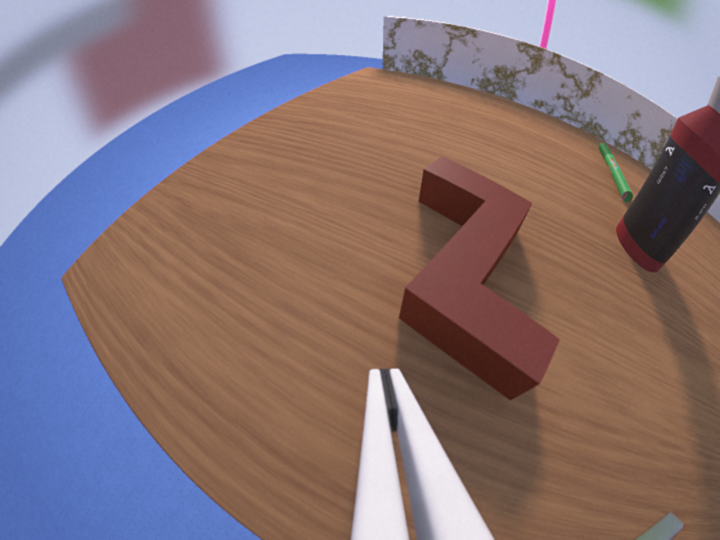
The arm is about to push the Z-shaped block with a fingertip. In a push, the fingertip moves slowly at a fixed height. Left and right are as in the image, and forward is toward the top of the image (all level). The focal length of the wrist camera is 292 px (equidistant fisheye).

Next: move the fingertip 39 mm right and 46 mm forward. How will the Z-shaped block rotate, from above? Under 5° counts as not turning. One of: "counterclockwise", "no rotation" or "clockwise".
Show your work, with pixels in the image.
The push goes from (384, 378) to (451, 292).
In the image, it goes mostly up.
The center of mass is at (476, 253).
The push's line passes through the center of mass.
Pushing up, through the center of mass, slides it with almost no turn.
Answer: no rotation

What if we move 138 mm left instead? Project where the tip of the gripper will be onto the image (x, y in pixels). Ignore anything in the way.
(136, 357)

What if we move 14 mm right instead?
(413, 377)

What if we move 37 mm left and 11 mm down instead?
(307, 383)

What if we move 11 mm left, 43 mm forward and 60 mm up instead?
(357, 210)

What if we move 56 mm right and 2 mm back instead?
(498, 374)

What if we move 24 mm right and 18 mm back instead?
(438, 413)
